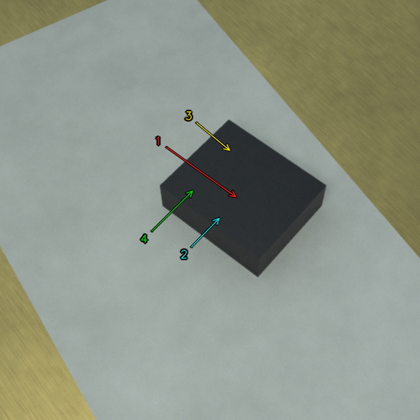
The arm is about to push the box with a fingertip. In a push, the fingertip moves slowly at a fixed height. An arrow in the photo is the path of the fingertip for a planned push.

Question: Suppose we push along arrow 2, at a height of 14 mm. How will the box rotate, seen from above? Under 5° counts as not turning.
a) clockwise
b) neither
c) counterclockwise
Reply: b
